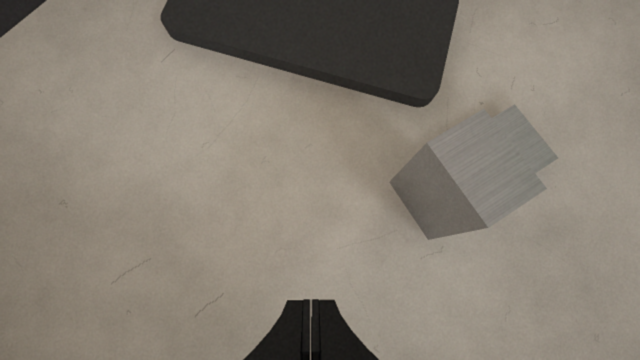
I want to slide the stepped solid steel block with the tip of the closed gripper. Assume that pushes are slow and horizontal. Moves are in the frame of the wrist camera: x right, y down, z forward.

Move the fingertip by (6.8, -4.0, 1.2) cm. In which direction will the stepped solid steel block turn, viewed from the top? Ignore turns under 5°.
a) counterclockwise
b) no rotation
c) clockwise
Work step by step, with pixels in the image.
The push goes from (310, 313) to (501, 186).
In the image, it goes mostly right.
The center of mass is at (463, 176). Projected to the push's height, it's at (492, 160).
The push's line passes below the center of mass.
Pushing right, below the center of mass, turns it counterclockwise.
Answer: a

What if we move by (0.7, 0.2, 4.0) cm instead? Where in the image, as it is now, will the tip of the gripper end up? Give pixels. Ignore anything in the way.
(329, 279)

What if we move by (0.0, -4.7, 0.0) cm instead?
(310, 165)
